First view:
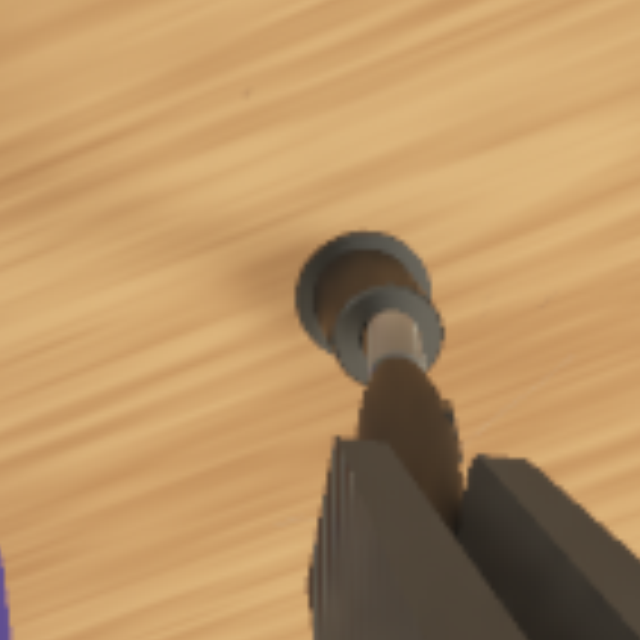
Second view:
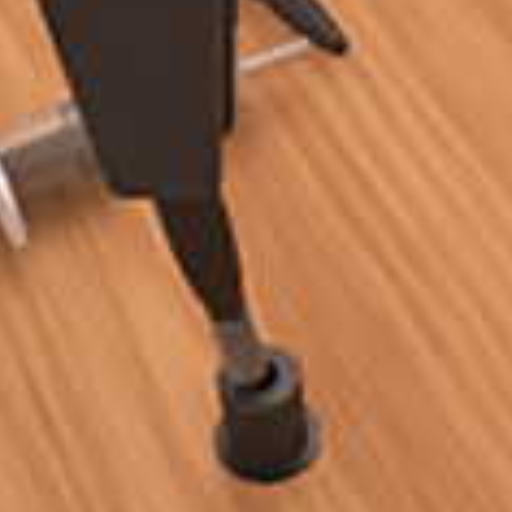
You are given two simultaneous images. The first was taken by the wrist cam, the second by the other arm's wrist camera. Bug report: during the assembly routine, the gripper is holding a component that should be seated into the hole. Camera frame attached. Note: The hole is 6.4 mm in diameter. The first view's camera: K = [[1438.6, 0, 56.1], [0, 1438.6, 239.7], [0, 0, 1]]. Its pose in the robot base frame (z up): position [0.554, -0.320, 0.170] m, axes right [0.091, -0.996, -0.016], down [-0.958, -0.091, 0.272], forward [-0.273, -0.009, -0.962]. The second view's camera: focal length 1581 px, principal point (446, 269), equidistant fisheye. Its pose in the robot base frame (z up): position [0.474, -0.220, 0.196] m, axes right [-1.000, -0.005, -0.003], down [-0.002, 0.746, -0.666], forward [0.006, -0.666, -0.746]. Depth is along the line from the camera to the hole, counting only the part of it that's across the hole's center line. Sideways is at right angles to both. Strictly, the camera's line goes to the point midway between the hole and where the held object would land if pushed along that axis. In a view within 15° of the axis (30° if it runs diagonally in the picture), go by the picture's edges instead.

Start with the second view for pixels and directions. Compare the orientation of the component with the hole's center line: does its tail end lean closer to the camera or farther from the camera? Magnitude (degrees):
9.5 degrees closer
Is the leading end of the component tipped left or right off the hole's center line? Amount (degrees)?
5.4 degrees right
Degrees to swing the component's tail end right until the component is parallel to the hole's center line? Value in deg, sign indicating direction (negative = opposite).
5.4
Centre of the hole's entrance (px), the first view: (388, 338)
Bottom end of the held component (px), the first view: (392, 335)
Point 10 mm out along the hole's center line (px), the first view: (408, 370)
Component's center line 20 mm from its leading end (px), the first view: (399, 388)
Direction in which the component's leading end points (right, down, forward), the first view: [0.19, -0.20, 0.96]
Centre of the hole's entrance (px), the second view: (257, 375)
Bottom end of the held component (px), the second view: (247, 366)
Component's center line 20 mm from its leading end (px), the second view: (222, 296)
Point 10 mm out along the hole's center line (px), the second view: (251, 331)
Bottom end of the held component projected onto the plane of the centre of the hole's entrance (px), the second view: (249, 377)
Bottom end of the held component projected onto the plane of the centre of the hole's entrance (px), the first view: (387, 328)
